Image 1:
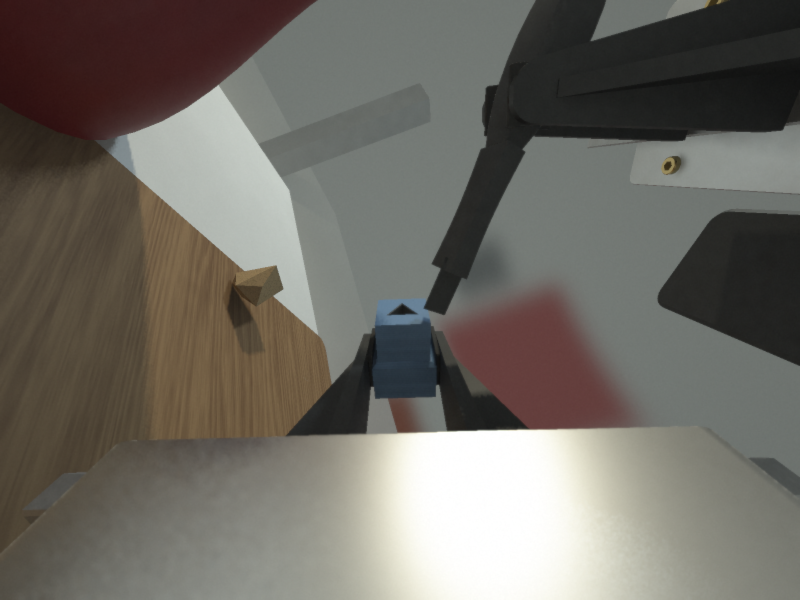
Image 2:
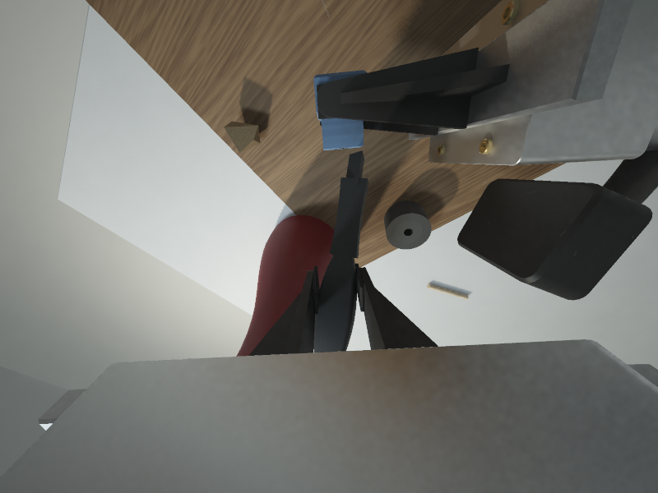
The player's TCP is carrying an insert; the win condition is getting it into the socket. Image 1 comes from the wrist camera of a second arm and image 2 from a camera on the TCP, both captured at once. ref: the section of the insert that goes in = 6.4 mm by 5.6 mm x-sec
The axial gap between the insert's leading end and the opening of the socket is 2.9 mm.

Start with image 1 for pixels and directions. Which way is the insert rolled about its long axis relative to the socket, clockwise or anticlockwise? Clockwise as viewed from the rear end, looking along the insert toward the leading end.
Anticlockwise

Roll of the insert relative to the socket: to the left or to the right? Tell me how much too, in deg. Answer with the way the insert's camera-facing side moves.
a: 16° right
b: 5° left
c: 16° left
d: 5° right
a

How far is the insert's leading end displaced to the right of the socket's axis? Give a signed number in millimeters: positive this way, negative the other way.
8

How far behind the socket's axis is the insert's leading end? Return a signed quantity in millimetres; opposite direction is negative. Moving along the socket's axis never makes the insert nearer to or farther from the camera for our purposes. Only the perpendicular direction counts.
-5

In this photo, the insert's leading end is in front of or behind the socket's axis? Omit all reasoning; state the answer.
In front

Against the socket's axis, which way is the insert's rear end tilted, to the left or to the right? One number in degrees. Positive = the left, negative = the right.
-24

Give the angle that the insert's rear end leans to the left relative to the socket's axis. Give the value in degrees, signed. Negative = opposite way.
-24

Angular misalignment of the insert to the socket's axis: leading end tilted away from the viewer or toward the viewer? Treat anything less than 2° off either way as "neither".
Toward

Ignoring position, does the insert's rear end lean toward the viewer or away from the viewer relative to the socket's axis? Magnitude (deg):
Away, 15°
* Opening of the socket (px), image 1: (402, 310)
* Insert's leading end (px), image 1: (431, 309)
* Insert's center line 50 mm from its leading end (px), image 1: (522, 104)
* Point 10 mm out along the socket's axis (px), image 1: (401, 276)
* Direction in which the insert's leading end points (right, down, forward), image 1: [-0.38, 0.91, 0.19]
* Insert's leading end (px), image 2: (358, 154)
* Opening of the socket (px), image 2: (342, 148)
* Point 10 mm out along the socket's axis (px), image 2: (343, 173)
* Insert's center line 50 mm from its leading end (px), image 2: (340, 282)
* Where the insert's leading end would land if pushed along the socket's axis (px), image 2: (358, 146)
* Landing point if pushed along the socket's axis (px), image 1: (430, 319)

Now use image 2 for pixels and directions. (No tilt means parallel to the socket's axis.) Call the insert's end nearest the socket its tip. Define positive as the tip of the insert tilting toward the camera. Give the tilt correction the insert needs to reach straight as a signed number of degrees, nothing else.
26

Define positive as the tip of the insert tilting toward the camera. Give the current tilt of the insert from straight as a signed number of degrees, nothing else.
-26
